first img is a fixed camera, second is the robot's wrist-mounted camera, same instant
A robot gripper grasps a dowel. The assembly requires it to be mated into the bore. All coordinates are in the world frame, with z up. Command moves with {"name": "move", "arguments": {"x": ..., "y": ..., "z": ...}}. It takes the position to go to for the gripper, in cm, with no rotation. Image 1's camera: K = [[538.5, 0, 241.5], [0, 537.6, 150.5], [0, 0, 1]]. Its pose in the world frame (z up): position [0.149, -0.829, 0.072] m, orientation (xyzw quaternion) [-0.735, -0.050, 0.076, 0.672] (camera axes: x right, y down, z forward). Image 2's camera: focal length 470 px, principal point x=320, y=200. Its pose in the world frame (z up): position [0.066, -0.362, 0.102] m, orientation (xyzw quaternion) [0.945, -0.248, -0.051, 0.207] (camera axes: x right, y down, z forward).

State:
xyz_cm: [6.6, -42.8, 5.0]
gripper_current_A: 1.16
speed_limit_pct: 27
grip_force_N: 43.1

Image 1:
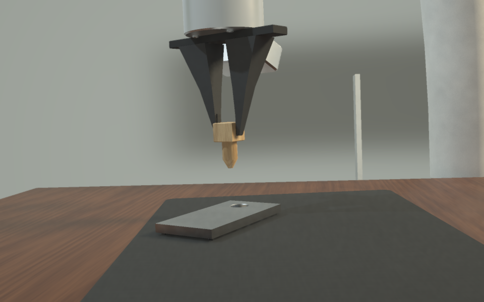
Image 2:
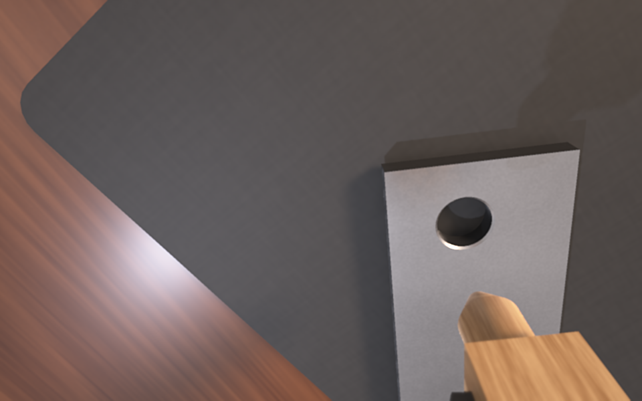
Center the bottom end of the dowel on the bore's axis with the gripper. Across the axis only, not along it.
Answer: {"name": "move", "arguments": {"x": 7.2, "y": -42.9, "z": 5.0}}
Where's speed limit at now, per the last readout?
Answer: 27%
